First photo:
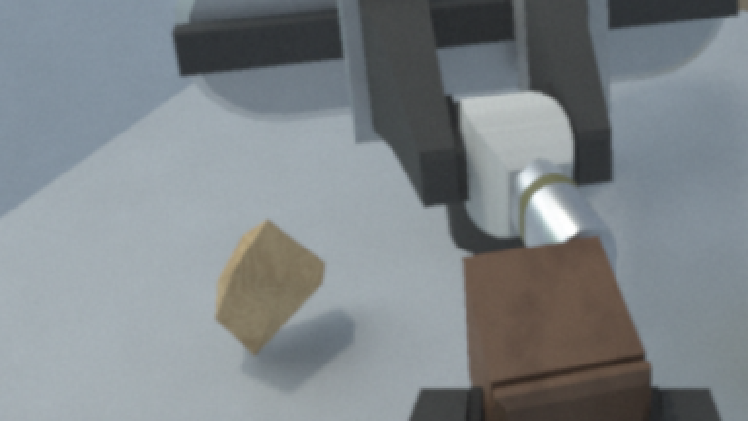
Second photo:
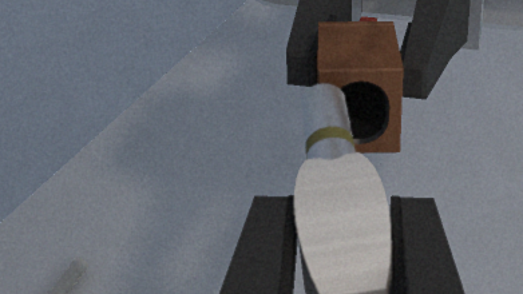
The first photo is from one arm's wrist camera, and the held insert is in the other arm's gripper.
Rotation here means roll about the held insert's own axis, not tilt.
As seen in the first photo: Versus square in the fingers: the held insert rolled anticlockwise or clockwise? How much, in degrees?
3.6° clockwise
